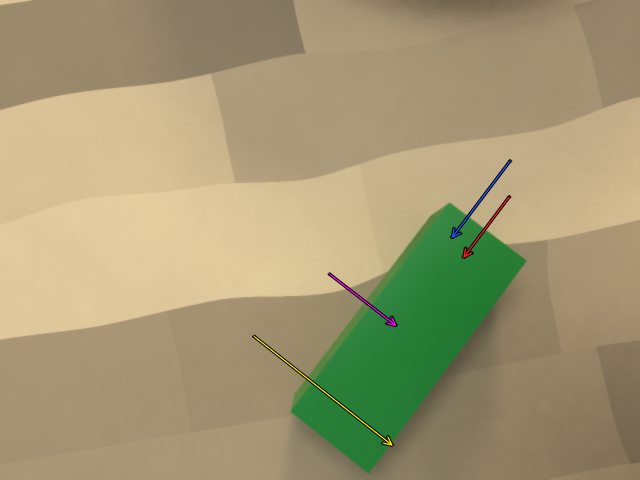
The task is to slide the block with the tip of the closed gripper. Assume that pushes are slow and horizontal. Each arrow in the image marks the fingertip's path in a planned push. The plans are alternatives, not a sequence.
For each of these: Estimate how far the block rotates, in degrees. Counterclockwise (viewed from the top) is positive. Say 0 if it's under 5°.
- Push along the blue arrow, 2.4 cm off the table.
0
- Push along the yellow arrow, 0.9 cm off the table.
52
